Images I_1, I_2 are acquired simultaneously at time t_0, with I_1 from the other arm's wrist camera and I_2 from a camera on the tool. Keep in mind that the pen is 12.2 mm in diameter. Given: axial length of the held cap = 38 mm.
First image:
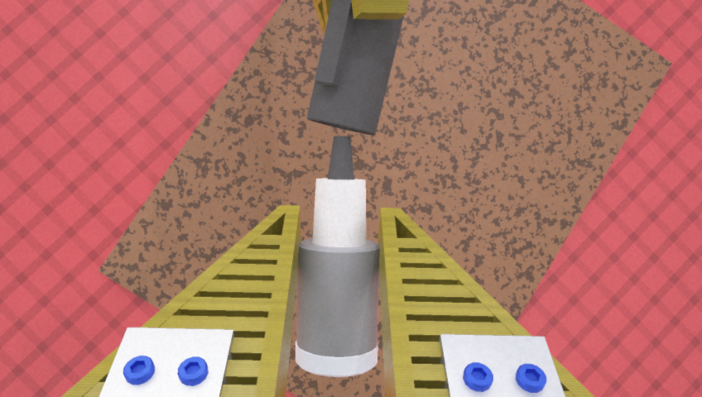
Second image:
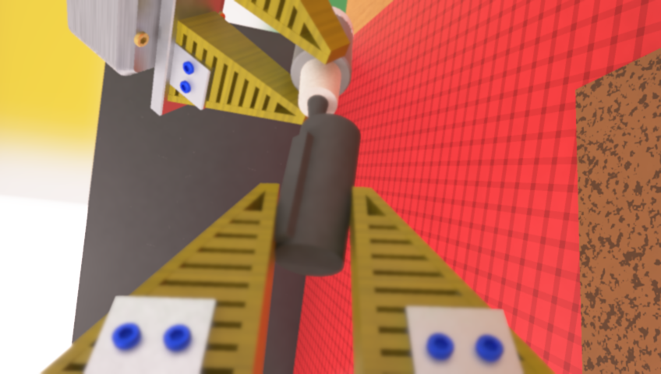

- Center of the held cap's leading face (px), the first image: [340, 127]
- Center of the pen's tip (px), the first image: [342, 136]
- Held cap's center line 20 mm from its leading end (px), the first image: [361, 40]
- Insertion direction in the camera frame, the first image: [-0.03, 1.00, 0.09]
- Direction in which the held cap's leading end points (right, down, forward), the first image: [-0.23, 0.97, 0.11]
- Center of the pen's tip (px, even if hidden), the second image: [315, 124]
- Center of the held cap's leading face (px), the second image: [330, 133]
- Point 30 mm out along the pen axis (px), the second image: [306, 206]
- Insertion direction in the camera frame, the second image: [0.05, -0.72, 0.69]
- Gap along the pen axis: 2 mm
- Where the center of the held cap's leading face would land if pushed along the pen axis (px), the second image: [331, 128]
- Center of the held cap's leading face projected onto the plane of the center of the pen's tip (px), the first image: [340, 137]
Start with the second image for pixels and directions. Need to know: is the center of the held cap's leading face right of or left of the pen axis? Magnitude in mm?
Right, 4 mm
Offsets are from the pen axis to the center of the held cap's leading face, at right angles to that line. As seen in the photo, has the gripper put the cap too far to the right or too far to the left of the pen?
It has put it too far to the right.
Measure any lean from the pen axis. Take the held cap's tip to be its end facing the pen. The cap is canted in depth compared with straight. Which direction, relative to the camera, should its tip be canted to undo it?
Away from the camera
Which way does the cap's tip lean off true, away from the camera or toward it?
Toward
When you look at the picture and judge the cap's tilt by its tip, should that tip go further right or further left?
The tip should go further left.
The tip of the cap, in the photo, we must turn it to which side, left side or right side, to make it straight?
left
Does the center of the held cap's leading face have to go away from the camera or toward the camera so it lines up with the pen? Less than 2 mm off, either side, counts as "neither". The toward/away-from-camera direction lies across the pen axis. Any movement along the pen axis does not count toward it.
neither
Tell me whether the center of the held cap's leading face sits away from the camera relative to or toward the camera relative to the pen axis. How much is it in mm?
Away, 1 mm
